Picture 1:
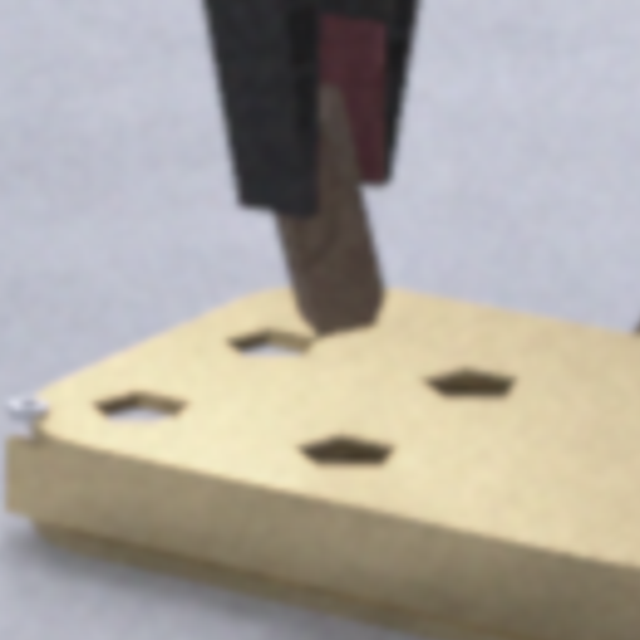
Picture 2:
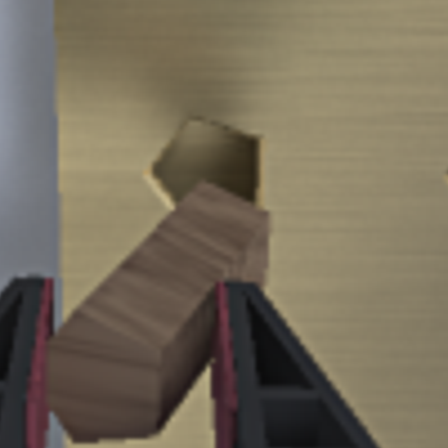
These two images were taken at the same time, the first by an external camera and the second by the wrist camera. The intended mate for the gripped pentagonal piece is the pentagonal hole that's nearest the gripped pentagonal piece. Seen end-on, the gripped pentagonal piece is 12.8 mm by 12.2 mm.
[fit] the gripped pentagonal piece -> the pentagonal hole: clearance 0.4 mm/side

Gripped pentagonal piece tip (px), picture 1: (343, 312)
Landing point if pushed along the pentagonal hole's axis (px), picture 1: (341, 450)
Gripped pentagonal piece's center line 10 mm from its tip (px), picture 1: (329, 253)
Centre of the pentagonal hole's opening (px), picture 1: (346, 451)
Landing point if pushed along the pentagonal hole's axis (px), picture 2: (210, 168)
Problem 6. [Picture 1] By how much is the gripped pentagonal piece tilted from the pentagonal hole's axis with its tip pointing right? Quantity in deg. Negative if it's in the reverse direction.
12
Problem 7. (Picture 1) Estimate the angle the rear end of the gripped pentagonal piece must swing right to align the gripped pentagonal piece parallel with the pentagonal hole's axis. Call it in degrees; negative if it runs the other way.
12
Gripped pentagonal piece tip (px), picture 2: (218, 241)
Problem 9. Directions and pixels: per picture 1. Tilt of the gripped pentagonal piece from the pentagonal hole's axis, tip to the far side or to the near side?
Far side
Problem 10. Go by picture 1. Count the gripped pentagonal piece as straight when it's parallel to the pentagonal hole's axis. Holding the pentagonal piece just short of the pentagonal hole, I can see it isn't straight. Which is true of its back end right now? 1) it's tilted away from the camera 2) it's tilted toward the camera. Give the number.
2
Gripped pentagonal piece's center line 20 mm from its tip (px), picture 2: (153, 317)
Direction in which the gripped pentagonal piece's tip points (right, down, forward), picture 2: [0.43, -0.37, 0.83]
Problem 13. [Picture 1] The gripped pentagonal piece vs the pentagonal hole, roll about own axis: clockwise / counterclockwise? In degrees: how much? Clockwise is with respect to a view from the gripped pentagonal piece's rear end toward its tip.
1° clockwise
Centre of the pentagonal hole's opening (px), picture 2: (210, 175)
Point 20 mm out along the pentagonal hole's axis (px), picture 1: (348, 317)
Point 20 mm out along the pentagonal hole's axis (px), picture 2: (217, 246)
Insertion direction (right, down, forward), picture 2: [0.09, -0.43, 0.90]
